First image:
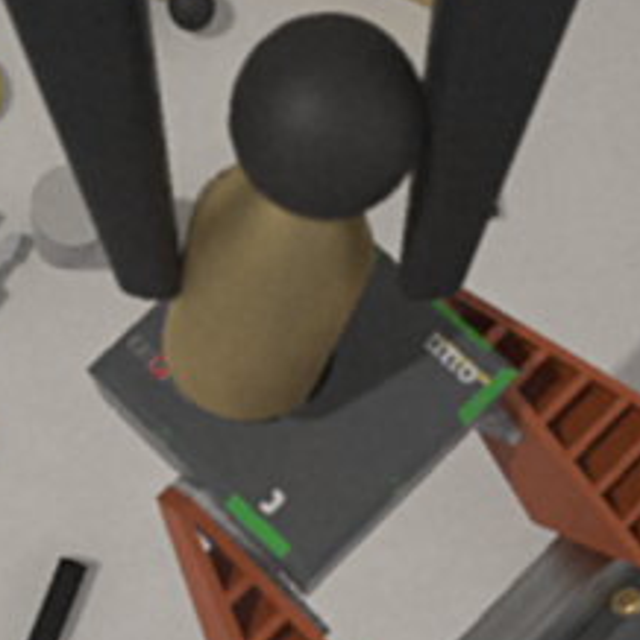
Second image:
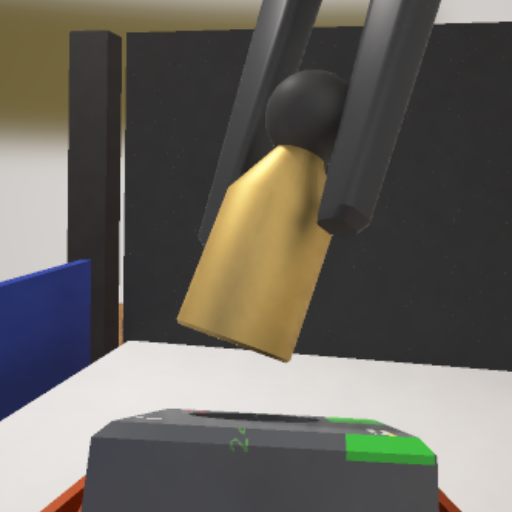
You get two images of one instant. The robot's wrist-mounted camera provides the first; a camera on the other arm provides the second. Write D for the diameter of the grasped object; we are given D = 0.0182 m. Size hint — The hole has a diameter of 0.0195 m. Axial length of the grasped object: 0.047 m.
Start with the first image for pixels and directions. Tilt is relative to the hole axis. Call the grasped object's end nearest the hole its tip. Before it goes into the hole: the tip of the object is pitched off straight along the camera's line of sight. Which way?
Toward the lens

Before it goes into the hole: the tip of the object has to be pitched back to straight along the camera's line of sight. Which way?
Away from the lens

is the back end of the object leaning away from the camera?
yes

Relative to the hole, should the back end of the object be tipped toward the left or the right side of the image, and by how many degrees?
Toward the left side, 14 degrees

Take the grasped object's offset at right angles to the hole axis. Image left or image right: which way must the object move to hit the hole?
Image right

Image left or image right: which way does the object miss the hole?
Image left

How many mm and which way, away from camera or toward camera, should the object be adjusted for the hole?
3.9 mm away from the camera.
